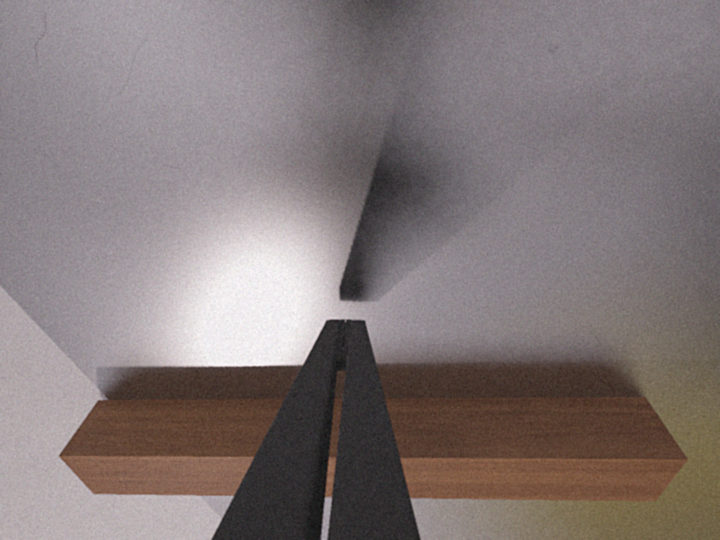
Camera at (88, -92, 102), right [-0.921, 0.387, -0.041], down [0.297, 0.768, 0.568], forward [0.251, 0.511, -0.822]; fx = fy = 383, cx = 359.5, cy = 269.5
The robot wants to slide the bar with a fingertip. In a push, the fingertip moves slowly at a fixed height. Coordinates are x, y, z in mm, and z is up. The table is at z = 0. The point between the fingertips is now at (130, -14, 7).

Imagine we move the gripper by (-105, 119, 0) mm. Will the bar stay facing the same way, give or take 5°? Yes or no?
No
